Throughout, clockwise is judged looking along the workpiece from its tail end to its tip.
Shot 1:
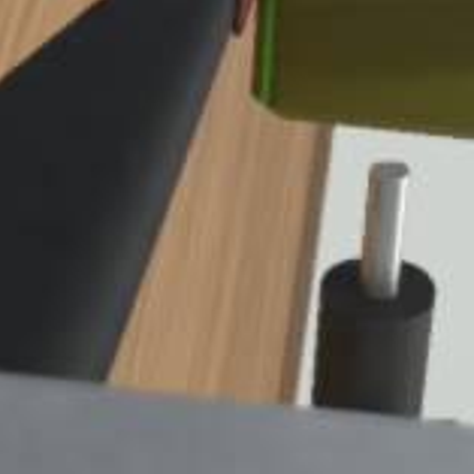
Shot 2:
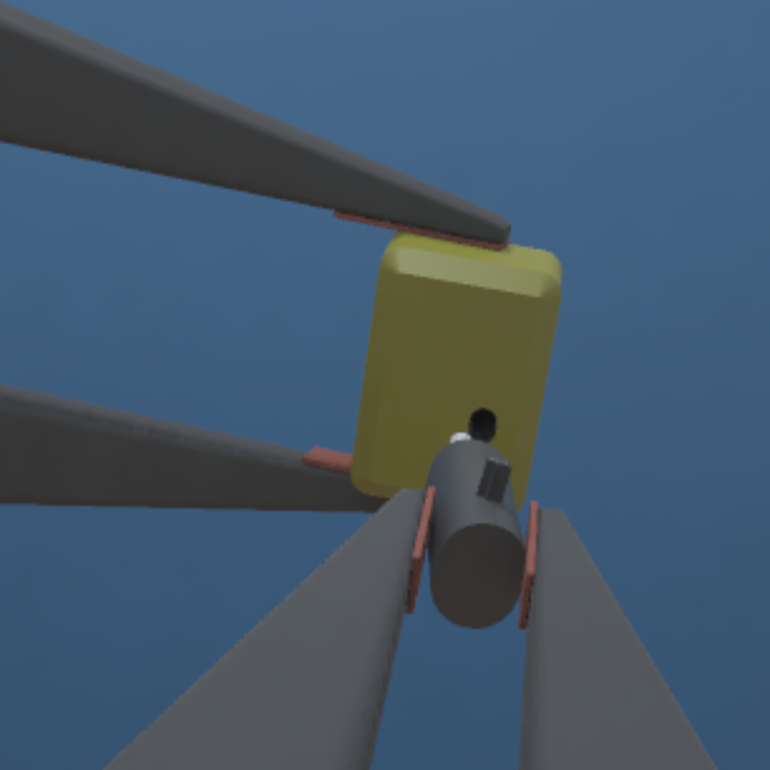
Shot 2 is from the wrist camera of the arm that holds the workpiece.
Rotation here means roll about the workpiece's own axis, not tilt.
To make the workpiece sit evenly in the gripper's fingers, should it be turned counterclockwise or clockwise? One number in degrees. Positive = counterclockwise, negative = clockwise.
+9
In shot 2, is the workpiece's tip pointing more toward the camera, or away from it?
Away
